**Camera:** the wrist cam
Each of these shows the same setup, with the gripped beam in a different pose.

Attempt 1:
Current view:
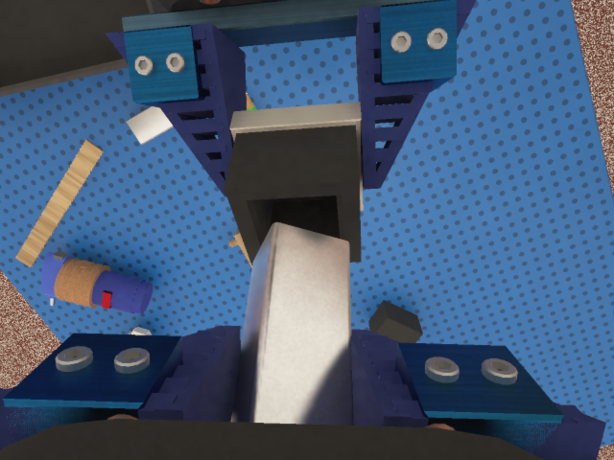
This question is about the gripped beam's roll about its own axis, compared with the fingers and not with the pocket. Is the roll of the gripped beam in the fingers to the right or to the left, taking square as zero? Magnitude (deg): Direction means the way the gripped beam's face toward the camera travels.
20° right
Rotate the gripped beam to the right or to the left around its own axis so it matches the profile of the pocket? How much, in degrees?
27° left
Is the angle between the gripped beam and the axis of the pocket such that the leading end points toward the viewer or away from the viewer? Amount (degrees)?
2° toward
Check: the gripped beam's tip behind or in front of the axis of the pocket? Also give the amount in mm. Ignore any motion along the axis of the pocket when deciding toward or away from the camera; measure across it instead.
3.0 mm behind
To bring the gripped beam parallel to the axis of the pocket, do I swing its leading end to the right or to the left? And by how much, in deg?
1° left
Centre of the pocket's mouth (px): (299, 228)
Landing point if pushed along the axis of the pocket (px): (300, 236)
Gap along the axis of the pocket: 5.9 mm

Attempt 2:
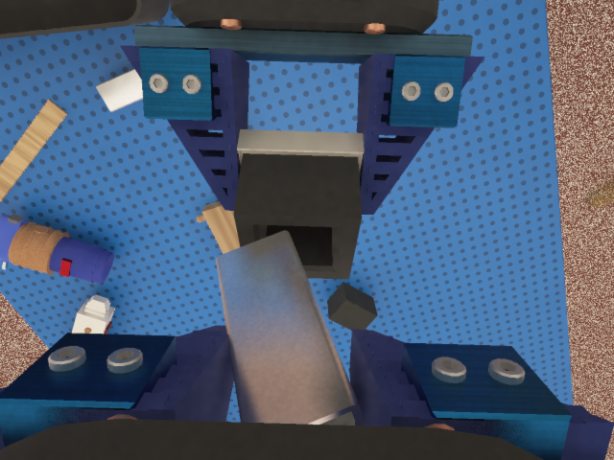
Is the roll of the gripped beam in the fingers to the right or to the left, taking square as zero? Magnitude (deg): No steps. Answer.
17° left
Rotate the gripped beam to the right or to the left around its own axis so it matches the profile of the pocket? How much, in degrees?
14° right
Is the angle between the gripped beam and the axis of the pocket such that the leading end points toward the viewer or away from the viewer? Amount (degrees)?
21° away
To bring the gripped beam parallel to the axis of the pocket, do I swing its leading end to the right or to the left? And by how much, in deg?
15° right
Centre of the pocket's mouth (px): (297, 250)
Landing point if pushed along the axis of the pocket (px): (265, 248)
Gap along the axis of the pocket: 6.9 mm

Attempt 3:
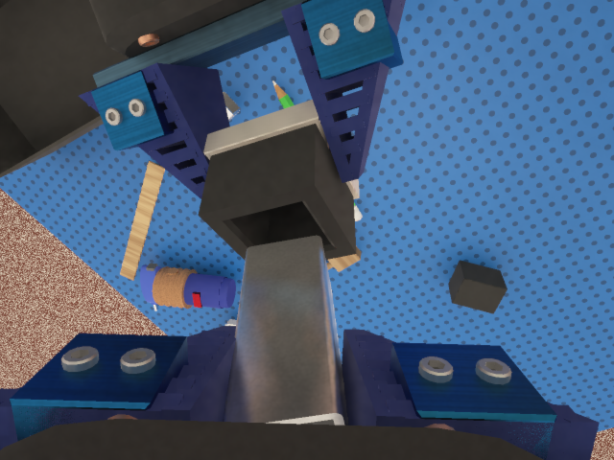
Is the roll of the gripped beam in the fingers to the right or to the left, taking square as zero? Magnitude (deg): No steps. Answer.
12° left
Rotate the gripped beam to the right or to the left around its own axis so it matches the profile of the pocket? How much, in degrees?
13° left
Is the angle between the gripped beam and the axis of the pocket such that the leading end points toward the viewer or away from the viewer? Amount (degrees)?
22° away
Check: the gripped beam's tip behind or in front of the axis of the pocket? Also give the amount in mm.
6.1 mm behind
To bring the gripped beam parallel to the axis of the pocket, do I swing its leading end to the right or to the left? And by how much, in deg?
2° right
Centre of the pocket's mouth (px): (281, 235)
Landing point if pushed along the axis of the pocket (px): (291, 248)
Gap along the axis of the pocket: 7.2 mm

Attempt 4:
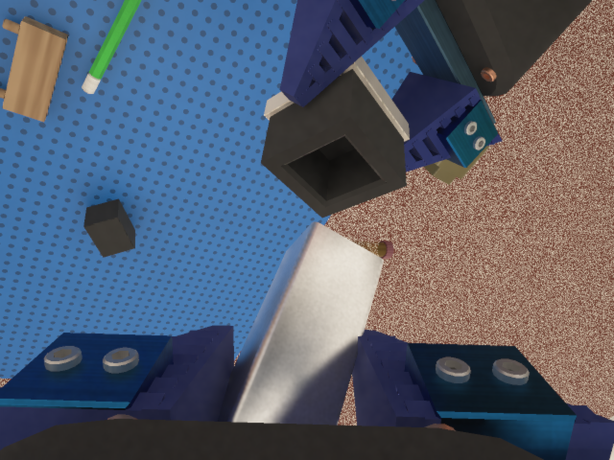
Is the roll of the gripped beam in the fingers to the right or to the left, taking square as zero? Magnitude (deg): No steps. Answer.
23° right
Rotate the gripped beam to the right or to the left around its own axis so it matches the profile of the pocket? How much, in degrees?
29° right
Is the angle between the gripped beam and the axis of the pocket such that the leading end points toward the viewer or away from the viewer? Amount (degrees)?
1° away
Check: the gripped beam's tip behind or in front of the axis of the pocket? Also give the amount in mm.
3.5 mm in front
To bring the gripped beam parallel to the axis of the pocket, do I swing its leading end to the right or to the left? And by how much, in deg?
14° left
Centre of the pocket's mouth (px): (334, 174)
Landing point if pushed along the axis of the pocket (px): (337, 166)
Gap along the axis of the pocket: 31.5 mm

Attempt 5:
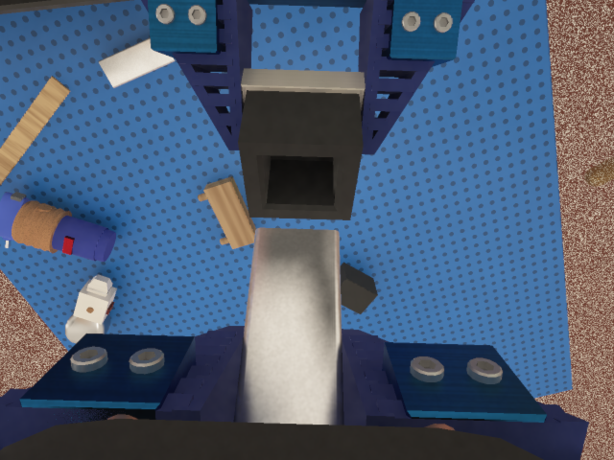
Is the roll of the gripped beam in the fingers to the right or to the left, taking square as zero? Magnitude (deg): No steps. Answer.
0°
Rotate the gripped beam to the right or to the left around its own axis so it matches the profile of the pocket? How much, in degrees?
0°
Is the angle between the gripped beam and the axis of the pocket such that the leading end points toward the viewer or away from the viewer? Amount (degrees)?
0°
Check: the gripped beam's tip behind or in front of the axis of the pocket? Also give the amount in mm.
0.0 mm
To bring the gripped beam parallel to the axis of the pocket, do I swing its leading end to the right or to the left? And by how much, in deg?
0°
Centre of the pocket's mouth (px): (300, 185)
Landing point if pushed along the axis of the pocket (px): (300, 185)
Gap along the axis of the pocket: 22.2 mm

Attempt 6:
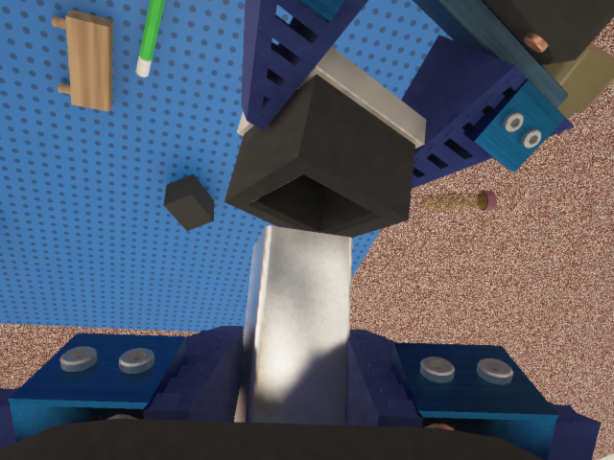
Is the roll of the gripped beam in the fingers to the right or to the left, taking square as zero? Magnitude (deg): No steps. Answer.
15° right
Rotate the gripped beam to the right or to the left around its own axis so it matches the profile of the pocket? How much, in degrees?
21° right
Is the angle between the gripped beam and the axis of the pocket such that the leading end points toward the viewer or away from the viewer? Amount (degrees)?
5° toward
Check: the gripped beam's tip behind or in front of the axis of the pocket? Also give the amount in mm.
3.1 mm behind
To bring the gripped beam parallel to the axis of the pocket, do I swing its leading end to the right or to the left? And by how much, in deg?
7° right
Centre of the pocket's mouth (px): (312, 210)
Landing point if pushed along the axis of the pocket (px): (305, 215)
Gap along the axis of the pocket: 7.6 mm

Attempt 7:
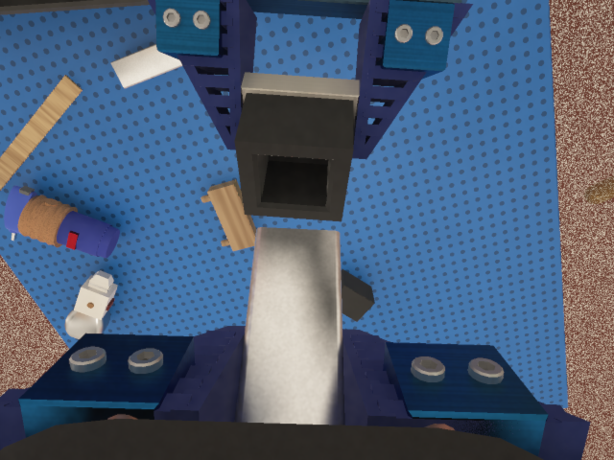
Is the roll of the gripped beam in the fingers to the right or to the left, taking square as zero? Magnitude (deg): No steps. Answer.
2° right
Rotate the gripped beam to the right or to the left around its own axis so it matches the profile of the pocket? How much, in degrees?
1° left
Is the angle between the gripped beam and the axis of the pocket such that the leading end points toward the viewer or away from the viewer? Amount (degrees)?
1° toward
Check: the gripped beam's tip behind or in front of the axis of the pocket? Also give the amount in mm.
3.6 mm in front
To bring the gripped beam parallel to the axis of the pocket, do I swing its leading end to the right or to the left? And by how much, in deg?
2° right
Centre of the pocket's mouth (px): (293, 185)
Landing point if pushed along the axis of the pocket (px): (304, 178)
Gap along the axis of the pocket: 25.6 mm

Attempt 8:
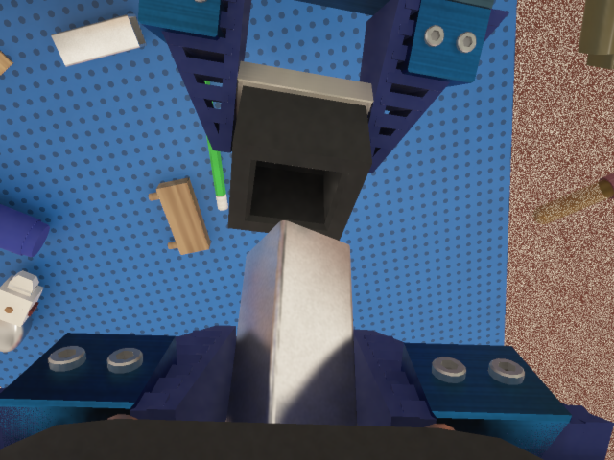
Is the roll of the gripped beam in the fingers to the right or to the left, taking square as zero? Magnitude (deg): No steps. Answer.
31° right
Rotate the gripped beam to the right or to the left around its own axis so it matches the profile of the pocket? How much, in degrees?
22° left
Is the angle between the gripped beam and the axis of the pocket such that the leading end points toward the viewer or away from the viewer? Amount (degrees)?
2° toward
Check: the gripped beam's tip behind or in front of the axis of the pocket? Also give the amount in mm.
8.2 mm behind
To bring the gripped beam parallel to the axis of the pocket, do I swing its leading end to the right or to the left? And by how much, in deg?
0°
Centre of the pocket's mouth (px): (293, 198)
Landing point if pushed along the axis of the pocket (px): (298, 218)
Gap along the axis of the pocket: 10.5 mm
